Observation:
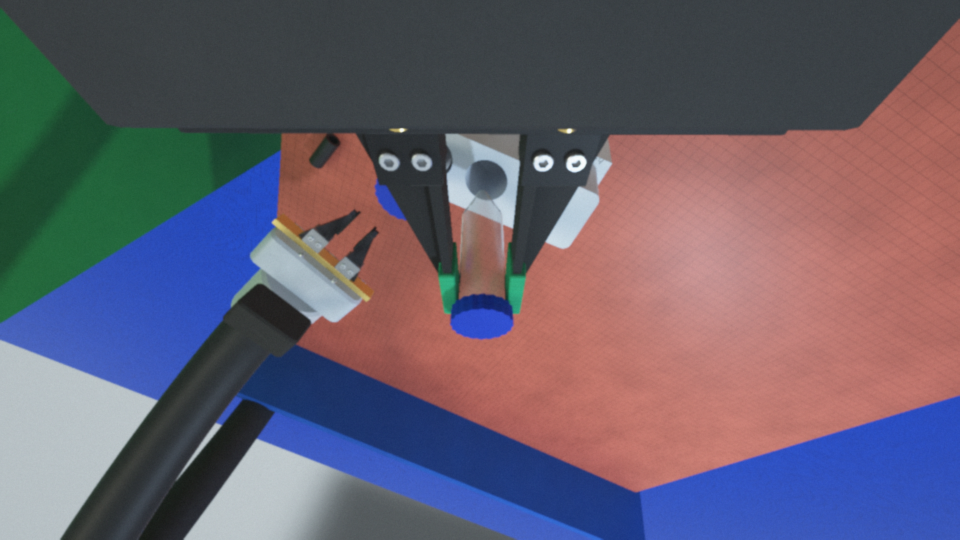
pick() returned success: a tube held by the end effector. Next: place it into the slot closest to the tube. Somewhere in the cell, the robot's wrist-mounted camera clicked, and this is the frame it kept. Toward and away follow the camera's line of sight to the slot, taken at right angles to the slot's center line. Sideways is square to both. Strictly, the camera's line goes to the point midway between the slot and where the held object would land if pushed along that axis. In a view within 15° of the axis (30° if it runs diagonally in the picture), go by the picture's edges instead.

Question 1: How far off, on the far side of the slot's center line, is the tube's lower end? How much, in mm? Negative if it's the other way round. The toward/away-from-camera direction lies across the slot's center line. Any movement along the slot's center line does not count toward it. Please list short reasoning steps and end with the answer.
Leading end at [482, 193], slot at [486, 180]
Gap along the axis ≈ 10.0 mm
Pushed straight in, it lands at [486, 184]
Its miss has a component of 3.6 px away from the camera
Scale that way ≈ 1.7 px/mm
Offset = 3.6 / 1.7 = 2.1 mm
Answer: +2.1
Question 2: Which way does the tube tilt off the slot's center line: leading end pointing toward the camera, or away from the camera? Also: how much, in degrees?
toward, 8°
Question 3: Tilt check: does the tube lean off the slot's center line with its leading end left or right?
left
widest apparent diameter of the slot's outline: 43 px
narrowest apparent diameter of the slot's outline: 39 px
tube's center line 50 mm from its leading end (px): [482, 270]
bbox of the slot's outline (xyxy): [465, 159, 507, 200]
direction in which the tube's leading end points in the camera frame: [0.00, -0.81, 0.59]
